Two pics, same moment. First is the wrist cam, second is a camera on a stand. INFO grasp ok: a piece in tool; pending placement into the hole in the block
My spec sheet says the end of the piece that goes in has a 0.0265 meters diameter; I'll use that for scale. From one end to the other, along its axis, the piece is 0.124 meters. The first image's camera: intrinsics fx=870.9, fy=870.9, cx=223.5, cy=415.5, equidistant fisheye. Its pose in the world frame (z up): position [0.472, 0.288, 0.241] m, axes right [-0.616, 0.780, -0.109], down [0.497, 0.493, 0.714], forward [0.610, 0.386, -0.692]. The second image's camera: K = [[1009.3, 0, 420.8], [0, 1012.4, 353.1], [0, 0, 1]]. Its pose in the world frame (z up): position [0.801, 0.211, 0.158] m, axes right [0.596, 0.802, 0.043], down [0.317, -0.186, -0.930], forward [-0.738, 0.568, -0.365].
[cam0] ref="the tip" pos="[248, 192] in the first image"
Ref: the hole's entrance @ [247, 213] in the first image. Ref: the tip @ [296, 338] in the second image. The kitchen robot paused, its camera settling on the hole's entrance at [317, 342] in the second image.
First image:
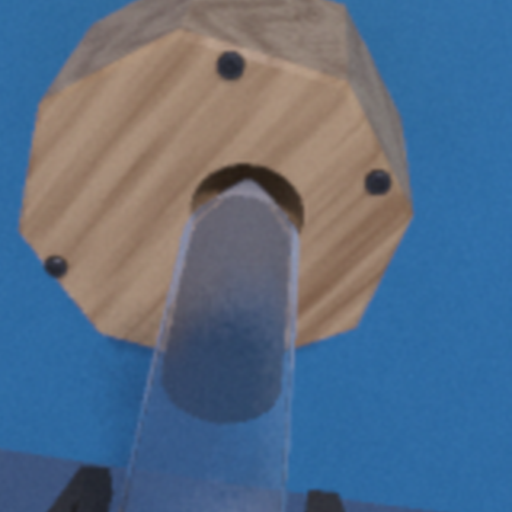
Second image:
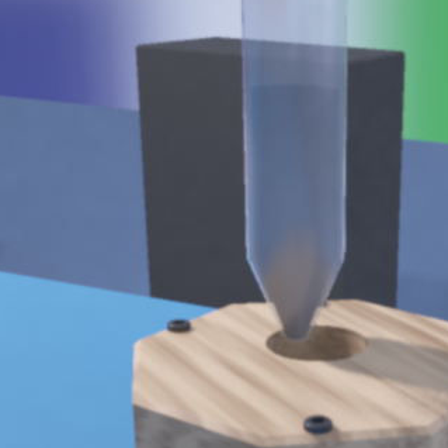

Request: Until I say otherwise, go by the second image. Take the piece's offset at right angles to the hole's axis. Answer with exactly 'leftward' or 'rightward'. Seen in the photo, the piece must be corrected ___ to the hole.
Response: rightward

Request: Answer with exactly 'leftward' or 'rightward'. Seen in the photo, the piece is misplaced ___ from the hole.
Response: leftward

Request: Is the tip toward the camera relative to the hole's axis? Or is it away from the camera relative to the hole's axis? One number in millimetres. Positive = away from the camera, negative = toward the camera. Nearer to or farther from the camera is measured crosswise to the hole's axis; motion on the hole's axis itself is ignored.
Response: 2

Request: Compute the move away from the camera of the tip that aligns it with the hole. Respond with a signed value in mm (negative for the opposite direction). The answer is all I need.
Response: -2
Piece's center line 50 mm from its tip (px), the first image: [229, 319]
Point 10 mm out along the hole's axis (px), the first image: [243, 235]
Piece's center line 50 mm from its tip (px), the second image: [295, 160]
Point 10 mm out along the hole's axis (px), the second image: [317, 308]
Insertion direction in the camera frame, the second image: [-0.04, 0.93, 0.36]
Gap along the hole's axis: 0 mm
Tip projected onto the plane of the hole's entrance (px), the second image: [296, 339]
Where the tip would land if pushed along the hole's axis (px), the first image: [248, 191]

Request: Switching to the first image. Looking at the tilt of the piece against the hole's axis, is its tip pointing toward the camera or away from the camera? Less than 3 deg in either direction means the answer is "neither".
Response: neither
